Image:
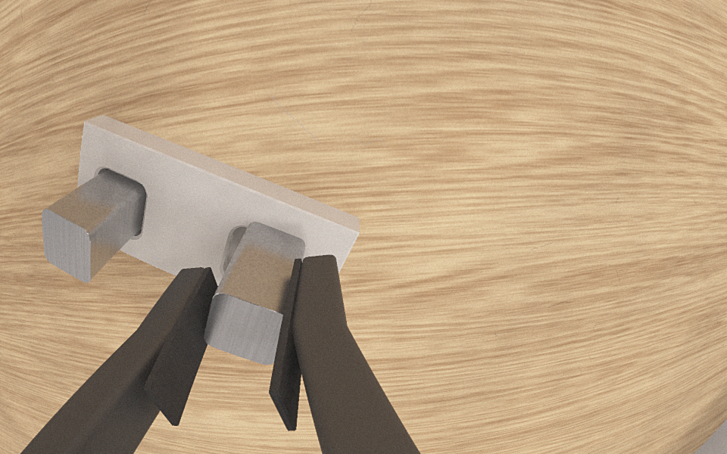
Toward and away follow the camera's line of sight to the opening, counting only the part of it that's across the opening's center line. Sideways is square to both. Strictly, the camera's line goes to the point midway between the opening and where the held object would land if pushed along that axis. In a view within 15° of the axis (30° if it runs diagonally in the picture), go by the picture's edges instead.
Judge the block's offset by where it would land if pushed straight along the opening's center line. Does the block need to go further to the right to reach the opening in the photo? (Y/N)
N

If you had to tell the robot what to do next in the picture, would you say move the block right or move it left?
I'd say move it left.

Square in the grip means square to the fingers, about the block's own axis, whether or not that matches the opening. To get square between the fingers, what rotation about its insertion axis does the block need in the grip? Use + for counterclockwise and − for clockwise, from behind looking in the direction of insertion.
31°

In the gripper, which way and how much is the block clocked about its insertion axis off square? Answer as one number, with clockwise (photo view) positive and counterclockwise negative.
31°

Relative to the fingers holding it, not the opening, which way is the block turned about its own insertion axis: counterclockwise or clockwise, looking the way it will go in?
Clockwise

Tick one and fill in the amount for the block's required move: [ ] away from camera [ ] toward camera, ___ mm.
Away from camera, 4 mm

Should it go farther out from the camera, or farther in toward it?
Farther out from the camera, 4 mm.
